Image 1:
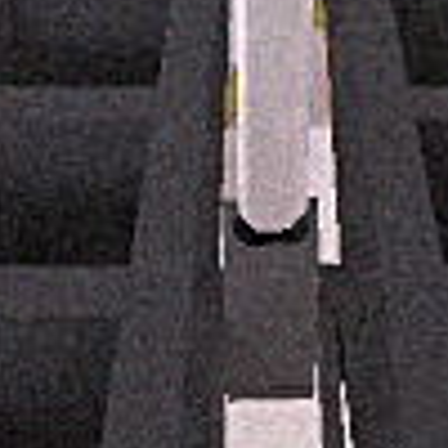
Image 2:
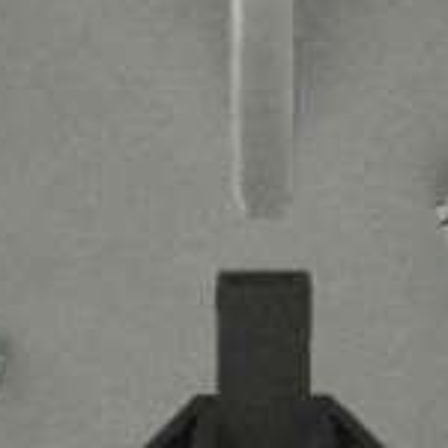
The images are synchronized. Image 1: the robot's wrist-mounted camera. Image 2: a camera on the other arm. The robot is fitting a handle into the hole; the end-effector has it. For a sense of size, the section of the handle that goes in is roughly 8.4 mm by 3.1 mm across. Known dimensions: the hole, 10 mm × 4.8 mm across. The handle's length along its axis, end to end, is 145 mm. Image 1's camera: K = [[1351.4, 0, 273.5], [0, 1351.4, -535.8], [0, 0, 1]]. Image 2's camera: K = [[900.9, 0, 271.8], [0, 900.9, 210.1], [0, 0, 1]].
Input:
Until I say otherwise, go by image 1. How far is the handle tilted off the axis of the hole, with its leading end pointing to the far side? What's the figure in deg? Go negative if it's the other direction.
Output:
0
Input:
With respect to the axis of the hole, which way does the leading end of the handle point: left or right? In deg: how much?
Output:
0 degrees
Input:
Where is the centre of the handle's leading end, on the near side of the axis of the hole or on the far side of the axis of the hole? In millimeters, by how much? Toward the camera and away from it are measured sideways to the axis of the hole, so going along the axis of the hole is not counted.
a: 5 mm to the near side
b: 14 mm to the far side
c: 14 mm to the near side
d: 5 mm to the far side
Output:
a
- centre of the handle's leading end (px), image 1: (272, 222)
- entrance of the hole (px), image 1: (270, 226)
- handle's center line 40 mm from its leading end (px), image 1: (274, 25)
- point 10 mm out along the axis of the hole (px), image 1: (271, 184)
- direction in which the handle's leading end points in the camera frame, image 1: [0.00, 0.84, 0.54]
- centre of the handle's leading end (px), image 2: (264, 217)
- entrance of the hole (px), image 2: (263, 279)
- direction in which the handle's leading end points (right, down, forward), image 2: [0.00, 0.96, 0.27]
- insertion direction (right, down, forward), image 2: [0.00, 0.96, 0.27]
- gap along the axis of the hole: 10 mm
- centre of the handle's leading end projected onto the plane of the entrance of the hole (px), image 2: (264, 292)
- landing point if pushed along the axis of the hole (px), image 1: (272, 265)
